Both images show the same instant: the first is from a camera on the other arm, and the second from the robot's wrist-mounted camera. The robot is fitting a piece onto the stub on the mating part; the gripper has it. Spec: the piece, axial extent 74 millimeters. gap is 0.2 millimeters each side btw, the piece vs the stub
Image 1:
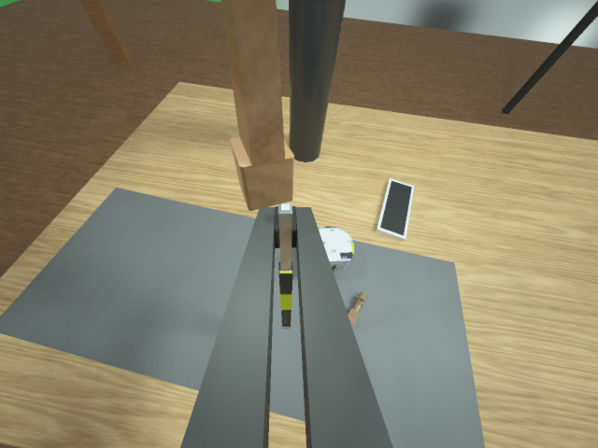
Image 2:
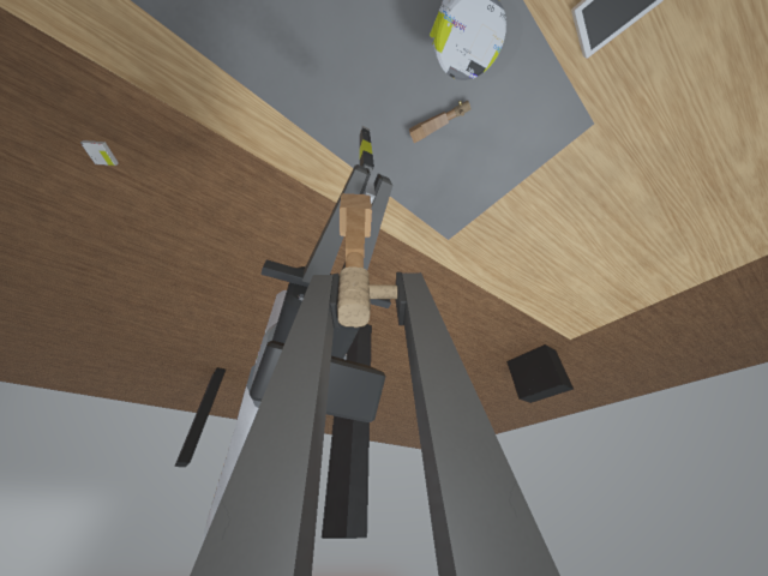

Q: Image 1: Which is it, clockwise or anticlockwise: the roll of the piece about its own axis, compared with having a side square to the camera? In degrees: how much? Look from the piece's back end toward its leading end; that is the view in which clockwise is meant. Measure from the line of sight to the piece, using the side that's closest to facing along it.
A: anticlockwise, 12°
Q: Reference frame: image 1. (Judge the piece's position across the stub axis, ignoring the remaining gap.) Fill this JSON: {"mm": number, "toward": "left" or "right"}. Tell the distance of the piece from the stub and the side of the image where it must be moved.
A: {"mm": 7, "toward": "right"}
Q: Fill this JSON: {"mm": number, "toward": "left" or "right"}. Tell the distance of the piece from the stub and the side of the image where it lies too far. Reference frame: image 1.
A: {"mm": 7, "toward": "left"}
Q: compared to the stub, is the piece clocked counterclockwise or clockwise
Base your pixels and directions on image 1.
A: counterclockwise
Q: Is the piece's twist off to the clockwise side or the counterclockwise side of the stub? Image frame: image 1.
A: counterclockwise
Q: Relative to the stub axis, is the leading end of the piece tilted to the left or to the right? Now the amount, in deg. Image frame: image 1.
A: 0°
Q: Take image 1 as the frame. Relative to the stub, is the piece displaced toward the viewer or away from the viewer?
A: Toward the viewer
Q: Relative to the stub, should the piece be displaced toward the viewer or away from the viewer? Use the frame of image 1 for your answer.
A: Away from the viewer
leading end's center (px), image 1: [265, 191]
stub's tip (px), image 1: [285, 206]
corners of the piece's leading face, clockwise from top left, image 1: [238, 182], [279, 174], [294, 201], [248, 212]
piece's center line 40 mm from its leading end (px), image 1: [248, 26]
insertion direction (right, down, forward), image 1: [-0.04, 0.64, 0.77]
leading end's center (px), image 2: [355, 207]
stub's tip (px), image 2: [369, 199]
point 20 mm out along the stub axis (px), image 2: [370, 216]
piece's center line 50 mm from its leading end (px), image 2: [354, 267]
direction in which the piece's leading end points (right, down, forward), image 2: [-0.07, -0.66, 0.75]
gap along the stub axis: 10 mm
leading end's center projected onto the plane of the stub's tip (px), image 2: [355, 199]
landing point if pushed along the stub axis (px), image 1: [267, 212]
